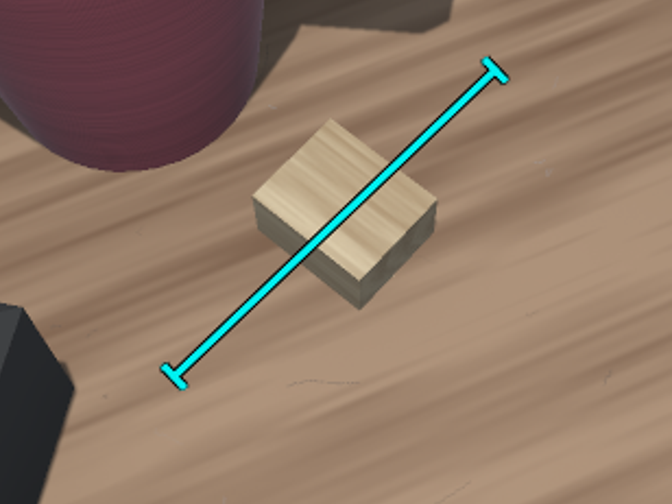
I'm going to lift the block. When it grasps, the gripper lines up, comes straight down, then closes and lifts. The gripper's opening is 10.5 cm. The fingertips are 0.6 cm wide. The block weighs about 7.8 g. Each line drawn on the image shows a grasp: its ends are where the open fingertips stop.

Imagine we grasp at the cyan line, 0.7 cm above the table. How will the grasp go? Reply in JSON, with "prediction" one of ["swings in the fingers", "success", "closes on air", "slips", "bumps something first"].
{"prediction": "success"}
